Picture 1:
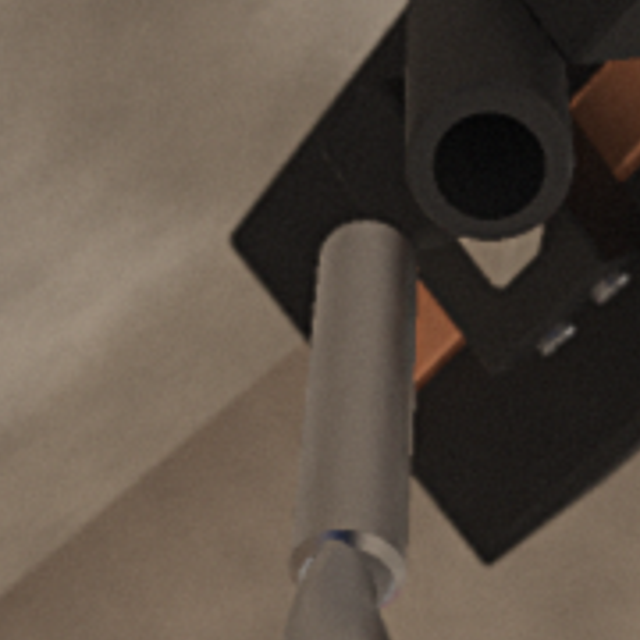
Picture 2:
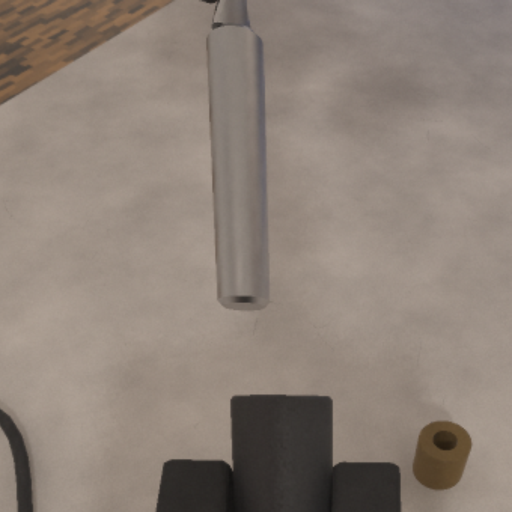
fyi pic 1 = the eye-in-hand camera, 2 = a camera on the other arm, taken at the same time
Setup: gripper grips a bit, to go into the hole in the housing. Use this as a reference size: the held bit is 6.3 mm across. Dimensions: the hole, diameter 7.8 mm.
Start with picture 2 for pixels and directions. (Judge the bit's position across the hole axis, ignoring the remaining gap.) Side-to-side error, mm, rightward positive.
-4 mm
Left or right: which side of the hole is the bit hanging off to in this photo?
left
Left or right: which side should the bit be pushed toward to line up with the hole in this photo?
right
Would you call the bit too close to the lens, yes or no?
No
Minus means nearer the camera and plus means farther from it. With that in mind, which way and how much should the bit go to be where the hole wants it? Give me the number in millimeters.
-7 mm
